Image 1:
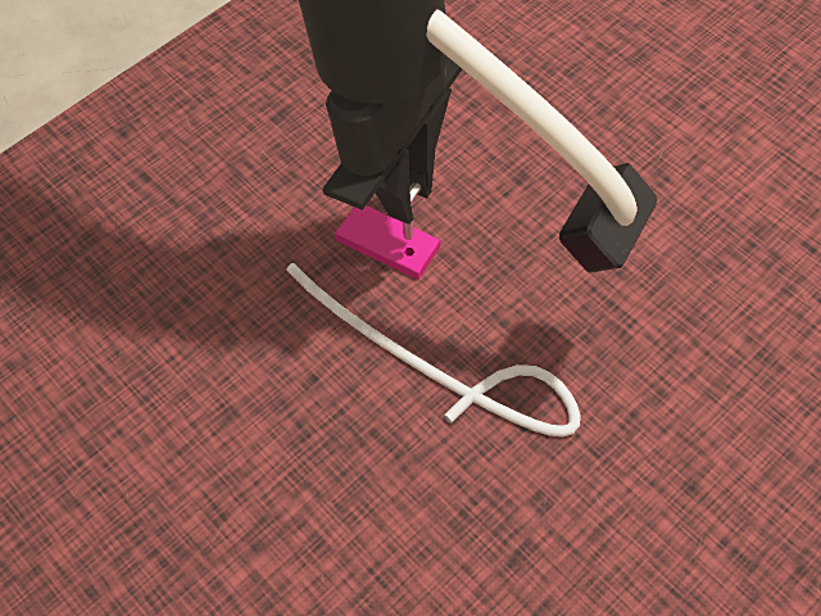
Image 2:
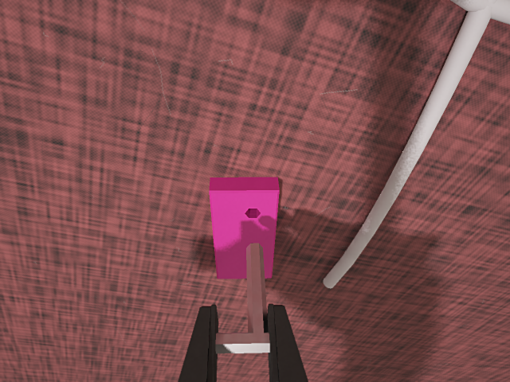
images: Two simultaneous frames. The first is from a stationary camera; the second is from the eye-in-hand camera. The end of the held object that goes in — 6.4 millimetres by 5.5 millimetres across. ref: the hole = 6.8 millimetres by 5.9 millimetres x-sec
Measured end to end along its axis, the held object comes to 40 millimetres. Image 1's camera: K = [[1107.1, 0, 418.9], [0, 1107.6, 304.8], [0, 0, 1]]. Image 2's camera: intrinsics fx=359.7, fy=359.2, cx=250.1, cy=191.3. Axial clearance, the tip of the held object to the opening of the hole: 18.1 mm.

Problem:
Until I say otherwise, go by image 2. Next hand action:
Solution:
It's lined up and straight, so guide it straight in.
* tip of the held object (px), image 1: (408, 236)
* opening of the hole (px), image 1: (409, 251)
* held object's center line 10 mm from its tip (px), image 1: (407, 227)
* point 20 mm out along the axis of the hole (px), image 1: (408, 234)
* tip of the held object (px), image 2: (254, 247)
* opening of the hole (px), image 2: (252, 213)
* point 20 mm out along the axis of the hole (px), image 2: (254, 251)
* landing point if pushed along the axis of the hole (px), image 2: (253, 213)
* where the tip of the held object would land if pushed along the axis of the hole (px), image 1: (409, 252)
